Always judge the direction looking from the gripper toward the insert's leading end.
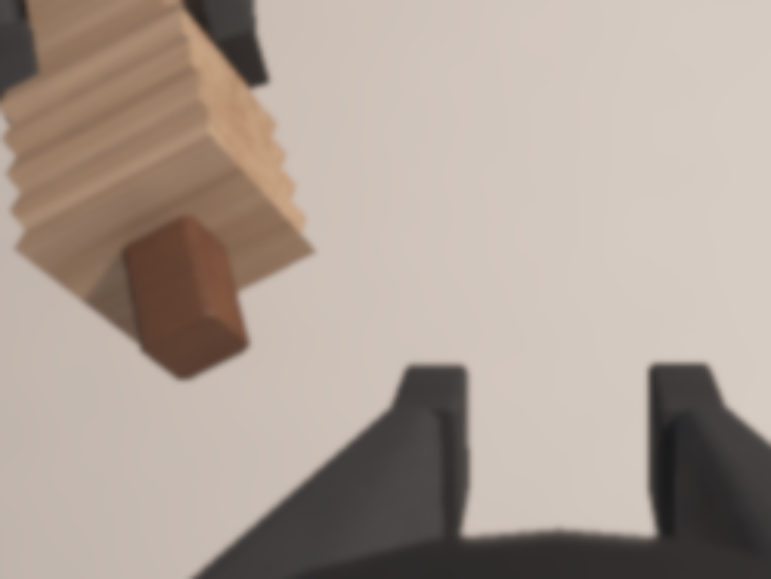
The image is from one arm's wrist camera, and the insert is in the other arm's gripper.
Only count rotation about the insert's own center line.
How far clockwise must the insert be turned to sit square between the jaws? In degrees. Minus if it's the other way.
-17
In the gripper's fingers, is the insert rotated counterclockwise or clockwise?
Clockwise
